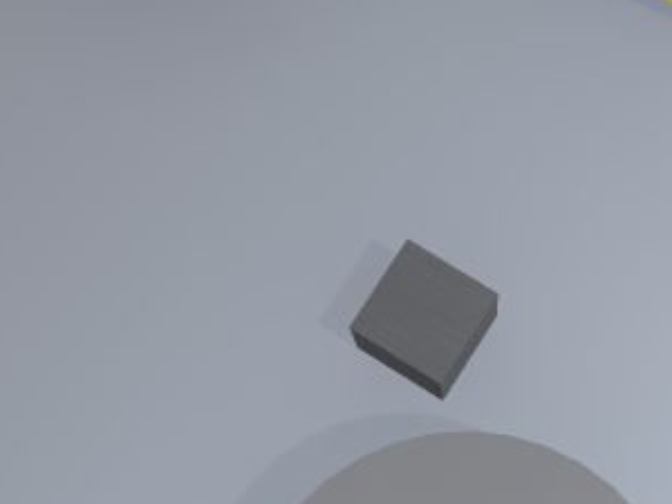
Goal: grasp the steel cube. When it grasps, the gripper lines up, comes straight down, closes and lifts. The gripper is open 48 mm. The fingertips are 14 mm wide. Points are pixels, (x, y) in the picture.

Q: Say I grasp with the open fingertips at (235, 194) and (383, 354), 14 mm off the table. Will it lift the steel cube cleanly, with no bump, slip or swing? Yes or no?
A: No
